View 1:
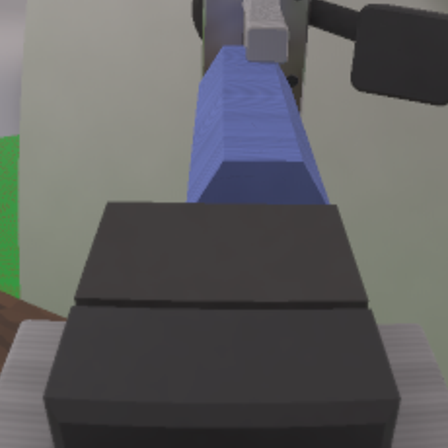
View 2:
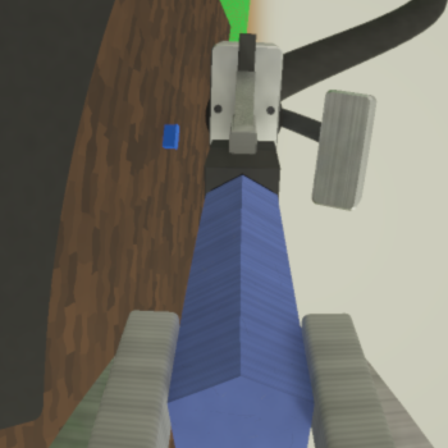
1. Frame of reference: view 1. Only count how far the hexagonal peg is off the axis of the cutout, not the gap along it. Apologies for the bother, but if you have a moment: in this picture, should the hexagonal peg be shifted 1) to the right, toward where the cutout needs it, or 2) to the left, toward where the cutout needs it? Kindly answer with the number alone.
2

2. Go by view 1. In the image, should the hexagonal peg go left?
Yes

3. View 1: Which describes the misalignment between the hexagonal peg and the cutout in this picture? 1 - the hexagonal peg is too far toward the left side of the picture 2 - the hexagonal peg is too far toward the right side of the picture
2
